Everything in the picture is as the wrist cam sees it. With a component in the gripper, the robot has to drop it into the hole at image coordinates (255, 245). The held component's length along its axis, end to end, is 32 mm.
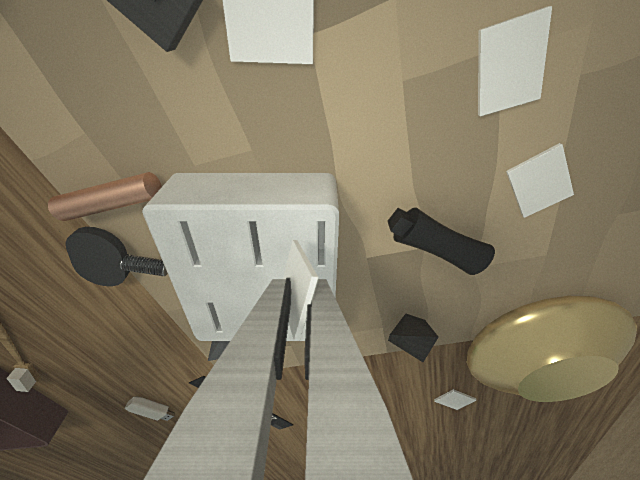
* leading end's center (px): [288, 266]
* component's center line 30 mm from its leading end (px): [304, 306]
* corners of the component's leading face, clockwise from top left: [292, 239], [297, 240], [284, 291], [279, 291]
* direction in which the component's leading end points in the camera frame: [-0.27, -0.36, 0.89]
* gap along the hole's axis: 12.7 mm
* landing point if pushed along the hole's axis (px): [290, 247]
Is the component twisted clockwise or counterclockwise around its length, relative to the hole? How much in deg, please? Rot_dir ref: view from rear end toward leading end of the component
clockwise, 18 degrees
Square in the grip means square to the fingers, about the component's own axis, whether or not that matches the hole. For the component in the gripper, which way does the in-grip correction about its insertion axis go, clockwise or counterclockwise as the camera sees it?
counterclockwise
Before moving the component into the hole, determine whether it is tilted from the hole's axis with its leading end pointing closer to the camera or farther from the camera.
farther
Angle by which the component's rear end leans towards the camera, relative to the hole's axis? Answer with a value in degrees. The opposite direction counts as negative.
+19
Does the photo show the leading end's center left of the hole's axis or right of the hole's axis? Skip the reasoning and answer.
right
